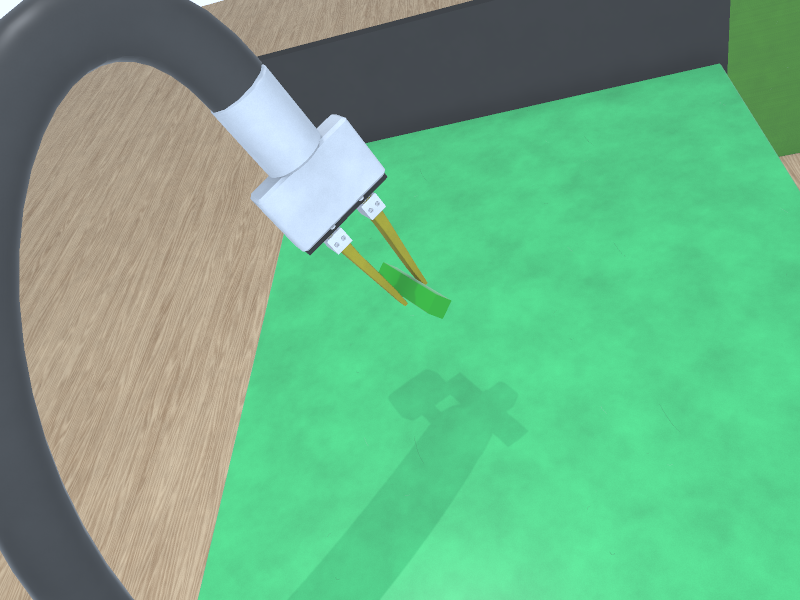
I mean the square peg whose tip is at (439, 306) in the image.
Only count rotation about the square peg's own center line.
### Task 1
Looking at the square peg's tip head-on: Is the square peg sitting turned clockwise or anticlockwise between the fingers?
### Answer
anticlockwise
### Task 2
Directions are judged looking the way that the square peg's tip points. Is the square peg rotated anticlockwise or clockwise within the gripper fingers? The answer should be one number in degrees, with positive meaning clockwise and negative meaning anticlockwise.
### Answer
22.5
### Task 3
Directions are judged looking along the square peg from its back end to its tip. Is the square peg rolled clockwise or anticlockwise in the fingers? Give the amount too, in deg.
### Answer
clockwise, 22.5 degrees
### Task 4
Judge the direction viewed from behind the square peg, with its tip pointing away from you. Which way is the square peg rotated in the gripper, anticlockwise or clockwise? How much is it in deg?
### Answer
clockwise, 22.5 degrees
